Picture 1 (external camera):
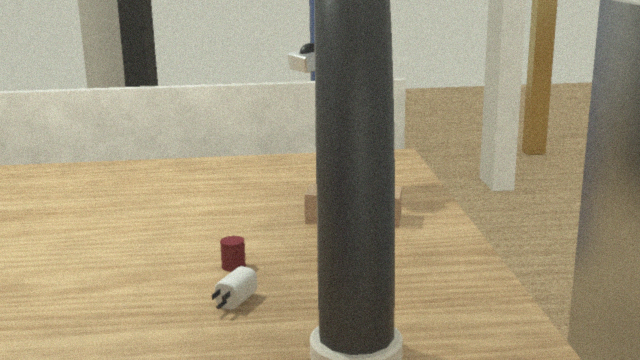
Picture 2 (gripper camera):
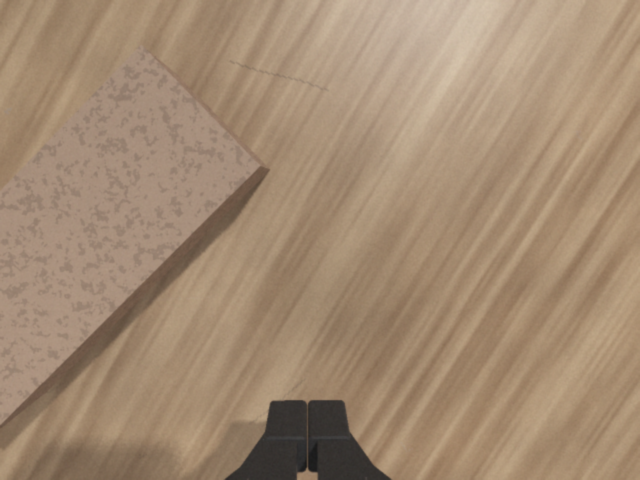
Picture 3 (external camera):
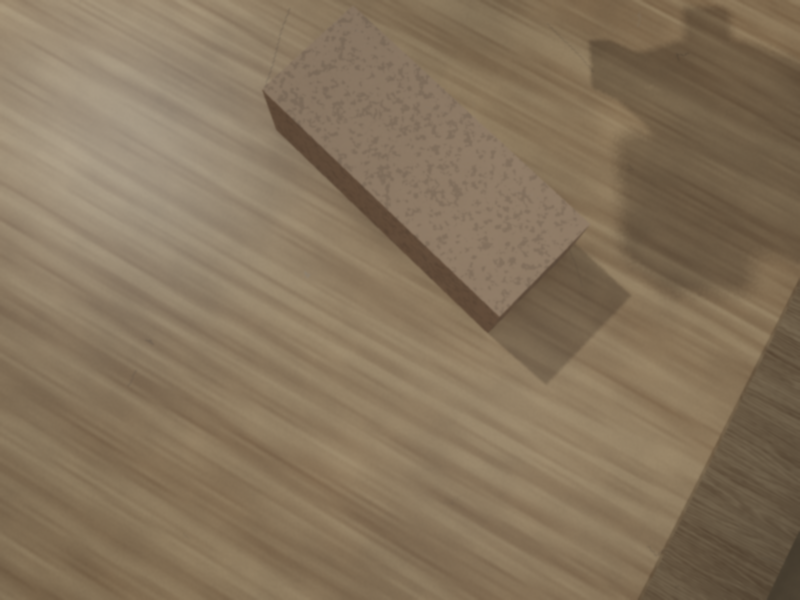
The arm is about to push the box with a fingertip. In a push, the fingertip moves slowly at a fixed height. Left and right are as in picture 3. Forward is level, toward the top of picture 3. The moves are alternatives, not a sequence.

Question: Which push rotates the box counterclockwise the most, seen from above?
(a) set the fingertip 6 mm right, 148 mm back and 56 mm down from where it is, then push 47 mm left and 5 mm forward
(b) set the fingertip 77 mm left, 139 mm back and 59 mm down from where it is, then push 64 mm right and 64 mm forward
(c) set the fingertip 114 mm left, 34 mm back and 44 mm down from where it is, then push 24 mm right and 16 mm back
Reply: (b)

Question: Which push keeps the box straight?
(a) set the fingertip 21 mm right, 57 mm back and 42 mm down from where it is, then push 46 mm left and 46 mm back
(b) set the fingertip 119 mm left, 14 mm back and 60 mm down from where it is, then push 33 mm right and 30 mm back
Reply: (b)

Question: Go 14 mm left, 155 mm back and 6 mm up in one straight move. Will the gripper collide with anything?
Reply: No

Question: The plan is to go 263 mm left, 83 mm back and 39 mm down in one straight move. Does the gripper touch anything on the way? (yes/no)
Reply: no

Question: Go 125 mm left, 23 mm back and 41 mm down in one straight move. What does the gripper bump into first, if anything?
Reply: The box
